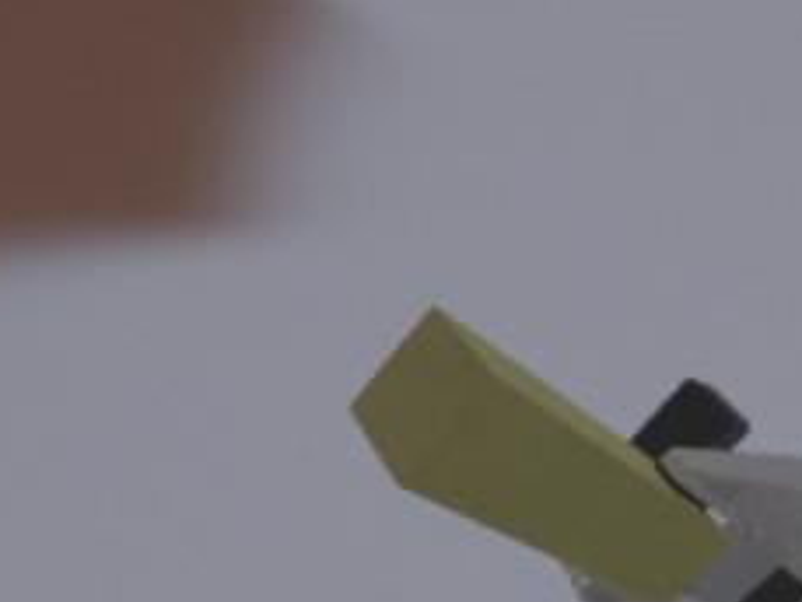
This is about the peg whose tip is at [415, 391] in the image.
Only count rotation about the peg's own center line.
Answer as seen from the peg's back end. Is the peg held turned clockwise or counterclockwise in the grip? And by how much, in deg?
Clockwise, 4°

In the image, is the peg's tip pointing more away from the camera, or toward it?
Toward

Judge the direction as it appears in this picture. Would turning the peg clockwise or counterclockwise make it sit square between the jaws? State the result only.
Clockwise
